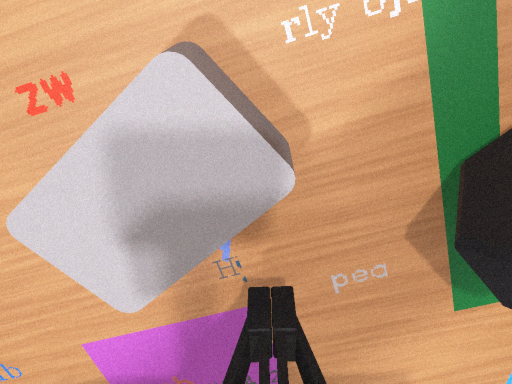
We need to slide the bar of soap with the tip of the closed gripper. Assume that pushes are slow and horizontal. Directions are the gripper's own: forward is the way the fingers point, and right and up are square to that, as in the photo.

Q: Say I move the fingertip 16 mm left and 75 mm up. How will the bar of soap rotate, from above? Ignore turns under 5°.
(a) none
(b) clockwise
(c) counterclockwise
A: c

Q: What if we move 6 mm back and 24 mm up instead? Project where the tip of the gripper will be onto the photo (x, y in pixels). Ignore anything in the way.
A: (268, 256)

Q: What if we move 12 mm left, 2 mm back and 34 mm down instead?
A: (244, 367)

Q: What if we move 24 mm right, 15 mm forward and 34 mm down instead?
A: (326, 334)

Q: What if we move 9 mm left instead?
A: (246, 300)
